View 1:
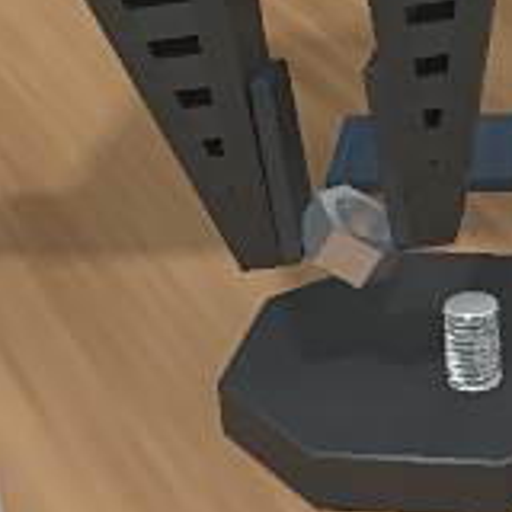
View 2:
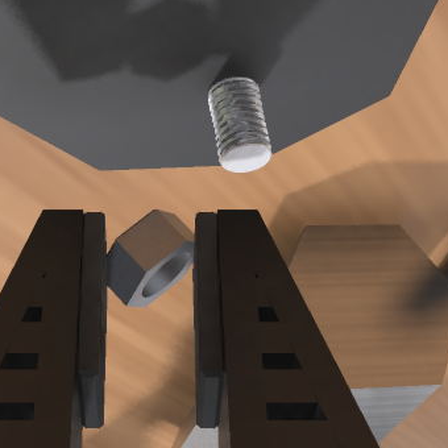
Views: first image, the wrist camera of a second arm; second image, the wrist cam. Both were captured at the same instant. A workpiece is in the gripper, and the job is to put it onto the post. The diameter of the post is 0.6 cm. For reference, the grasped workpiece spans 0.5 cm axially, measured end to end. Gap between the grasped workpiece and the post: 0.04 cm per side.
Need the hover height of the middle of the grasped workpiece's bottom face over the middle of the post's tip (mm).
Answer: 7.4
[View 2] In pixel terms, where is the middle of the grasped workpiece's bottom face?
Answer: [134, 242]
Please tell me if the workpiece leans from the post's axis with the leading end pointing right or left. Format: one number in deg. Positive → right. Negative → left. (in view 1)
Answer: -33.2
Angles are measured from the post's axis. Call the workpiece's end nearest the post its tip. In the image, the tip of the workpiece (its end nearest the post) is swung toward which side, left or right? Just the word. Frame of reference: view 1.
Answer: left
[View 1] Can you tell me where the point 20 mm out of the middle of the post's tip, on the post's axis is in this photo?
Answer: [462, 131]
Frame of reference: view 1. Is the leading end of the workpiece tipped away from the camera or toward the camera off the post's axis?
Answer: Away
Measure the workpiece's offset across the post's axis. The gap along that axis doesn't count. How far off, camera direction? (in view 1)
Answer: 1.1 mm too close to the camera.
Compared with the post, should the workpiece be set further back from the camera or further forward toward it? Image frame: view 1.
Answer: Further back
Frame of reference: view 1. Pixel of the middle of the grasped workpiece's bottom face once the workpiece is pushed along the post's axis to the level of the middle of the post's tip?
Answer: [344, 317]
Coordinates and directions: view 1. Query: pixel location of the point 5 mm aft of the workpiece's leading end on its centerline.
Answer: [363, 219]
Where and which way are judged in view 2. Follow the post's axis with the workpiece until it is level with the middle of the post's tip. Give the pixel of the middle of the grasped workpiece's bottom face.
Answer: [126, 184]
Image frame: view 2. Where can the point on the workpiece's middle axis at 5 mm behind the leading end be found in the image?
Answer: [165, 274]
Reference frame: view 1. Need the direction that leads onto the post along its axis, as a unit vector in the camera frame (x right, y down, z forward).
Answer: [0.02, 0.92, 0.40]
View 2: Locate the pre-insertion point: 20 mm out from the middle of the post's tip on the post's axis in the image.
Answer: [278, 324]
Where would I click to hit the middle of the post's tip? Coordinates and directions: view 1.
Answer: [470, 303]
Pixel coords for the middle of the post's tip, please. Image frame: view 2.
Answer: [246, 159]
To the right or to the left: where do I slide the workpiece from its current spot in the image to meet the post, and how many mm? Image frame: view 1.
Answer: To the right, 13.5 mm
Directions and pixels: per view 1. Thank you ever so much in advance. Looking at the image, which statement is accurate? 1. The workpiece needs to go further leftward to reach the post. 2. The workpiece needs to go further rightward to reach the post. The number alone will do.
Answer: 2
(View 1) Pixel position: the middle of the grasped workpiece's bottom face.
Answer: [339, 254]
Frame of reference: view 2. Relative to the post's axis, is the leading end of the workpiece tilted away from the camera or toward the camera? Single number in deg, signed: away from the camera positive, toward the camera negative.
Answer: -7.8
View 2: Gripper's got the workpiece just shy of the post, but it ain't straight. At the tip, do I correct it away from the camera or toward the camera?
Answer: Away
